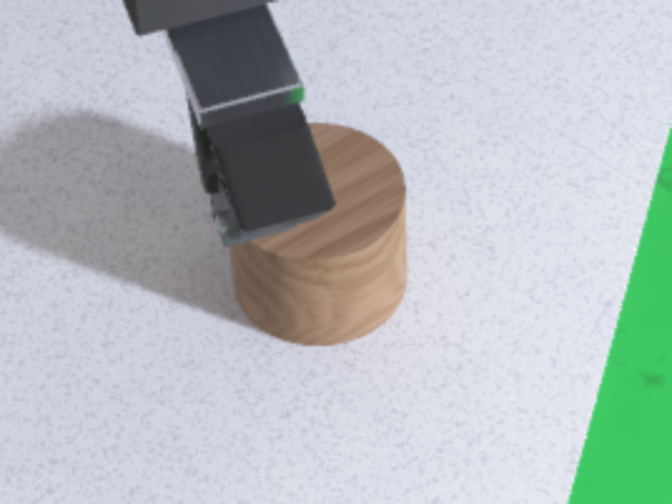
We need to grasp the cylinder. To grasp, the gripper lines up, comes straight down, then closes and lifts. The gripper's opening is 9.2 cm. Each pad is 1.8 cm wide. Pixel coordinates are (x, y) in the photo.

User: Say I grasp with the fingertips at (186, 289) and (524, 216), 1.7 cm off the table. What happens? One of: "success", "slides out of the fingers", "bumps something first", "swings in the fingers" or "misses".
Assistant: success
